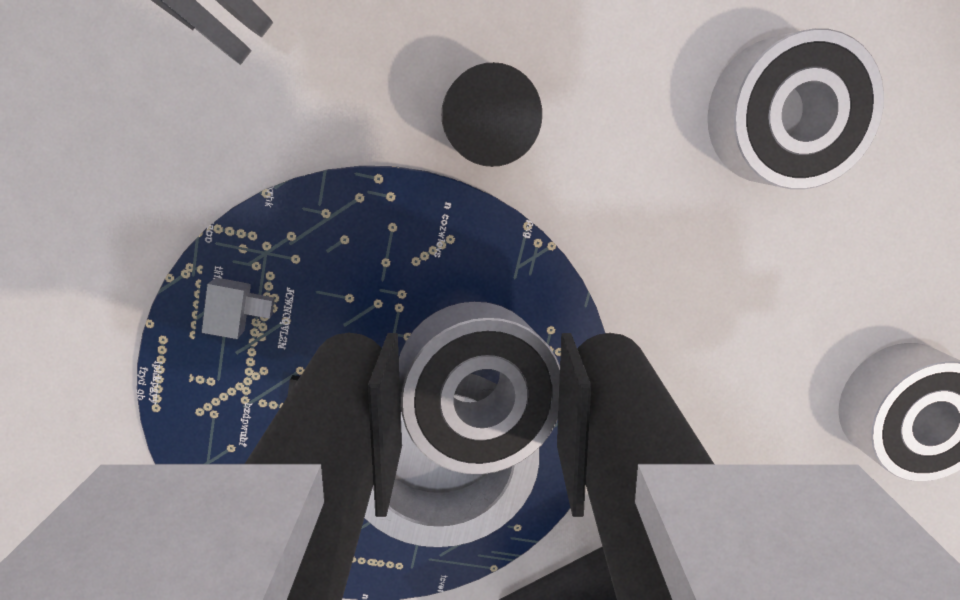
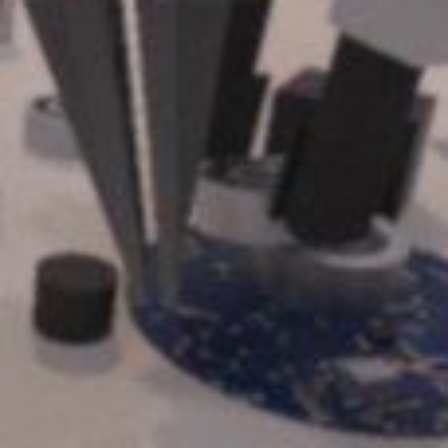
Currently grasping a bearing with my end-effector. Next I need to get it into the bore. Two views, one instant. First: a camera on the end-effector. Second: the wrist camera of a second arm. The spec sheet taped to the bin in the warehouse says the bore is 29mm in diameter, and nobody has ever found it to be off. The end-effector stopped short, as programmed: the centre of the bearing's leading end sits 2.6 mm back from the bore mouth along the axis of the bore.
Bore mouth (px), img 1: (441, 462)
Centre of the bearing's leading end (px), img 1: (471, 375)
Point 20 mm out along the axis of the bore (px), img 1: (443, 522)
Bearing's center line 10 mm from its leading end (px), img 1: (482, 394)
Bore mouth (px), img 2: (328, 230)
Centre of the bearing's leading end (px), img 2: (256, 223)
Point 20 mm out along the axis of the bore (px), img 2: (346, 151)
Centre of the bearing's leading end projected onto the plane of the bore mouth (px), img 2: (254, 233)
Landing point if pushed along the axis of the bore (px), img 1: (471, 370)

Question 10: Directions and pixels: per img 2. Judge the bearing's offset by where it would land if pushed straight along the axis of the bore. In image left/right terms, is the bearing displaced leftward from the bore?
Yes

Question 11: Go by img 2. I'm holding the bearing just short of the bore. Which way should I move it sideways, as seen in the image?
Right.

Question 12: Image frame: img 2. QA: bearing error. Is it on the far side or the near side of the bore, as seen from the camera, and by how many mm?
Near side, 11.1 mm

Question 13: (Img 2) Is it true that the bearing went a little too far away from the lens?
No

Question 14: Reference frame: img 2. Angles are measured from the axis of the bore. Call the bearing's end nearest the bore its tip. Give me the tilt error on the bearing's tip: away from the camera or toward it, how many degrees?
Toward the camera, 3°

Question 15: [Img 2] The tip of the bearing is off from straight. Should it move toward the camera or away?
away

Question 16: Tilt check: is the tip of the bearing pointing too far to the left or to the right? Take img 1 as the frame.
left
